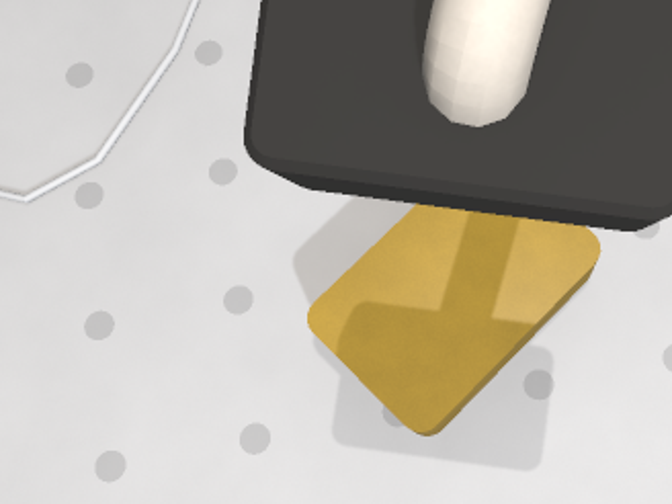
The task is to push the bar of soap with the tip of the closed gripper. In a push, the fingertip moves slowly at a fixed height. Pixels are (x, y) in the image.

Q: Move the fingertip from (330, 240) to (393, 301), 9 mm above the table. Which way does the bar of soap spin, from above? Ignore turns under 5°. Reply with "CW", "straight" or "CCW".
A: CCW
